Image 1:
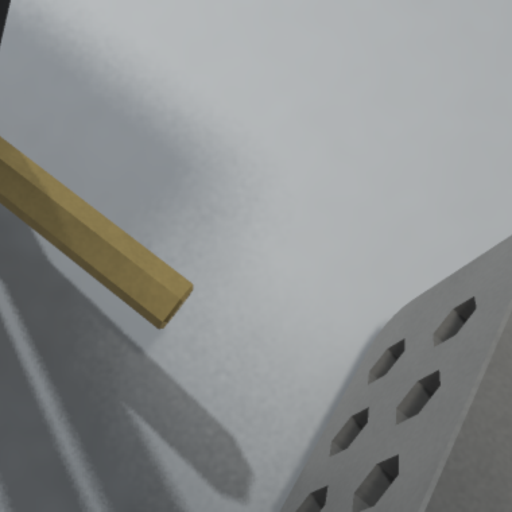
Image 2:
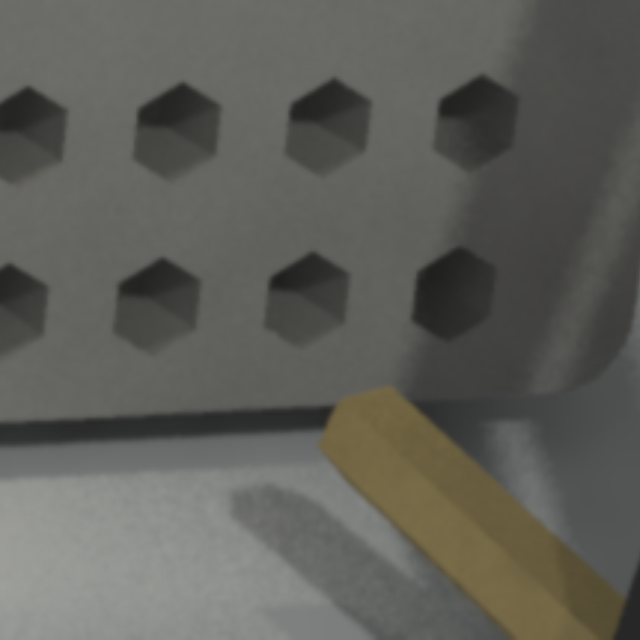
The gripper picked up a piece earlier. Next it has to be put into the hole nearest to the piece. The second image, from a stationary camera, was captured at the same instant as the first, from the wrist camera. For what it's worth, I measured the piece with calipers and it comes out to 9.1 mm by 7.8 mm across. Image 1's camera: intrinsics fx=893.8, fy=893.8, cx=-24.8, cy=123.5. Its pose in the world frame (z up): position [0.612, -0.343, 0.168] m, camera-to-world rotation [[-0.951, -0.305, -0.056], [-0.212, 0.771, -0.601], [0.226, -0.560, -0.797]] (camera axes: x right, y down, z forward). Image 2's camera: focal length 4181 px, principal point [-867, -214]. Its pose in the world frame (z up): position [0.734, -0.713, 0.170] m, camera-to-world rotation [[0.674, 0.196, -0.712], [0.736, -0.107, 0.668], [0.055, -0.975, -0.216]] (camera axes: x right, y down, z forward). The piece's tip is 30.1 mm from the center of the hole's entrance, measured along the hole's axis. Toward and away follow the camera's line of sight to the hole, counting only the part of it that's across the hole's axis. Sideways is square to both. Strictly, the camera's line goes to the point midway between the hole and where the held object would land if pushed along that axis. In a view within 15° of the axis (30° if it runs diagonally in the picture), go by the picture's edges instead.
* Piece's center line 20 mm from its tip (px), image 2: [489, 547]
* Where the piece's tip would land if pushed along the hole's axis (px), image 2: [183, 307]
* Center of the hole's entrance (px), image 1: [349, 432]
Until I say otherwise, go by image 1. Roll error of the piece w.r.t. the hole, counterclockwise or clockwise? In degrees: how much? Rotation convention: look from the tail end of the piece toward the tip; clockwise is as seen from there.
16 degrees clockwise
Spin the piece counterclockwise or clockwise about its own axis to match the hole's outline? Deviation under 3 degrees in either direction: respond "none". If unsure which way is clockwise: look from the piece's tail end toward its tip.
Counterclockwise
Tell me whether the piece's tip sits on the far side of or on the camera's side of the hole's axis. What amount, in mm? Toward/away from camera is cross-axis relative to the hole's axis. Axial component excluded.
1.4 mm to the camera's side
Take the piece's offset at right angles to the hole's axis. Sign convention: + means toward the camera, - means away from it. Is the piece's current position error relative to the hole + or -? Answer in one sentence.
The error is +.
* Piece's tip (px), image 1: [178, 309]
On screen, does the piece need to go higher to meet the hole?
Yes
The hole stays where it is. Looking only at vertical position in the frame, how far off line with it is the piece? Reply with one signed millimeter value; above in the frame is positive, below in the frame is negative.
-2.3 mm
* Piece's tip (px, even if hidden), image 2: [363, 429]
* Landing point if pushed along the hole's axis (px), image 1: [341, 445]
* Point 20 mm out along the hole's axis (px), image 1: [239, 340]
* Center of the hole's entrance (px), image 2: [157, 306]
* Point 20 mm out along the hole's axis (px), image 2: [272, 386]
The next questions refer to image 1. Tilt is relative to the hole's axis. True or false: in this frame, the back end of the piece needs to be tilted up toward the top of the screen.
True
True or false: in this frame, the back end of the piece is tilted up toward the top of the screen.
False
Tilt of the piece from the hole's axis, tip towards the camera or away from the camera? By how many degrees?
6 degrees towards
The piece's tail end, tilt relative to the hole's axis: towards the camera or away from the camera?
Away
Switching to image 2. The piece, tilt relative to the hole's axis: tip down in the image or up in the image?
Up
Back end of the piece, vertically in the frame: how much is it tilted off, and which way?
6°, down
